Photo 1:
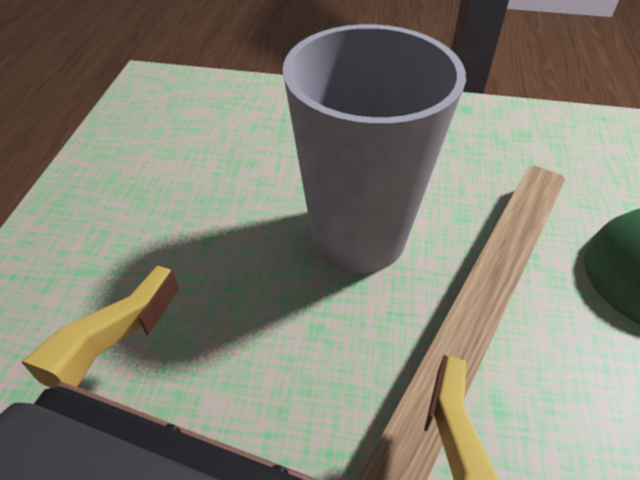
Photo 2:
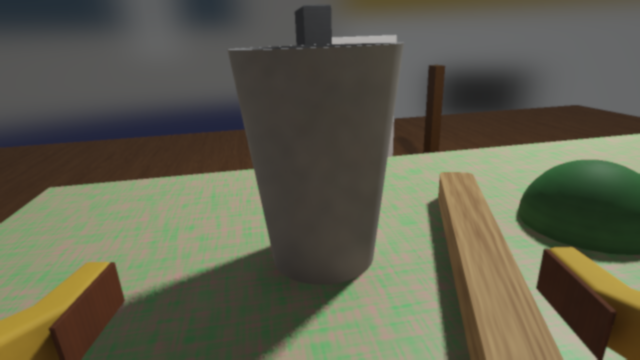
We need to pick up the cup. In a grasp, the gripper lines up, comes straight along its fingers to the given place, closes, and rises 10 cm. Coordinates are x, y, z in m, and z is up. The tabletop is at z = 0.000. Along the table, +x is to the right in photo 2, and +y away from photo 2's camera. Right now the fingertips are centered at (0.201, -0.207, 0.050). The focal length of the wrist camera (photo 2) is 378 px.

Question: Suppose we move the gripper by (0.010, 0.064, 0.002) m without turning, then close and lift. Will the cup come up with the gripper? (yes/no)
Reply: no
